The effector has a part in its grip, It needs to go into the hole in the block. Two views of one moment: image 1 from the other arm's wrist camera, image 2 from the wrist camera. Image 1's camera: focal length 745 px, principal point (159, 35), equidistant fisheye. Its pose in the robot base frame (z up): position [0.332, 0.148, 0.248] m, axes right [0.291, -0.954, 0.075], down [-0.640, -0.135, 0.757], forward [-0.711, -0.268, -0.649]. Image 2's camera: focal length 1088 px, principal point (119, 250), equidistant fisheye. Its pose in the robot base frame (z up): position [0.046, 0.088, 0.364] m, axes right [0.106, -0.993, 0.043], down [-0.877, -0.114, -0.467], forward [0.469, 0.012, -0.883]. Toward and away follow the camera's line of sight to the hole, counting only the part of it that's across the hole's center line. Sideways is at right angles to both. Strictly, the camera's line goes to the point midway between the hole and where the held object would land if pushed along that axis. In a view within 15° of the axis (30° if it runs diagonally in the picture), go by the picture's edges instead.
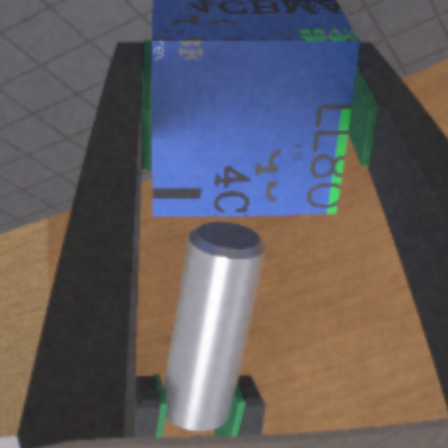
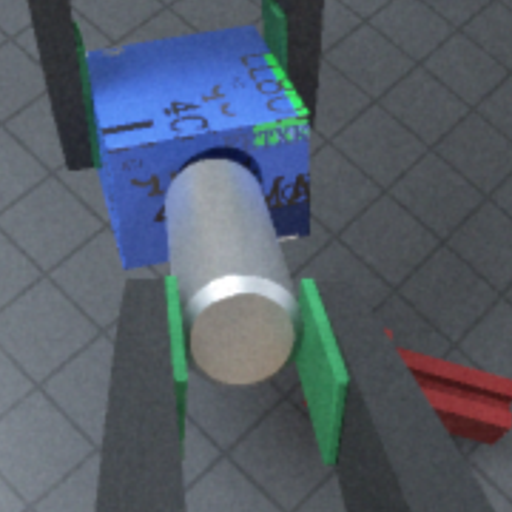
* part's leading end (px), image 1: (228, 234)
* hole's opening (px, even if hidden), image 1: (243, 181)
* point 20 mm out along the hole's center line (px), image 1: (239, 239)
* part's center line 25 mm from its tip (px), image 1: (214, 313)
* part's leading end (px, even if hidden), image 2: (213, 202)
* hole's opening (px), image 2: (217, 186)
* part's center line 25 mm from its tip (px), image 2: (223, 249)
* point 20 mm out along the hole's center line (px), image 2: (238, 237)
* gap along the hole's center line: 13.5 mm
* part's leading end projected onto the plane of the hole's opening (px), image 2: (200, 168)
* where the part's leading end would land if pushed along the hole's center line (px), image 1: (231, 194)

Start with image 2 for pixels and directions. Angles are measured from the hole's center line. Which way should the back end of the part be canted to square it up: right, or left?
It should be canted right.

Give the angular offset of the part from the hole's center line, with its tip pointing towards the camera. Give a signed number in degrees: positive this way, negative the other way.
-15

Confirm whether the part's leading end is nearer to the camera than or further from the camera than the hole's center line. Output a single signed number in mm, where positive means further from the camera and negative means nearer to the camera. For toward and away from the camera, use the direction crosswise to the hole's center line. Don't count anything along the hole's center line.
-6.4

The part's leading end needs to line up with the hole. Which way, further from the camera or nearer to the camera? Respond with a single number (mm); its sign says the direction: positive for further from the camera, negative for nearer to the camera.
+6.4

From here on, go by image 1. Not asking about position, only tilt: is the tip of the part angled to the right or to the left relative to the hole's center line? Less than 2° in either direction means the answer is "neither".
right

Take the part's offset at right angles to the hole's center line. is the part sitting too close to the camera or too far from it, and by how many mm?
too close to the camera, 6.1 mm
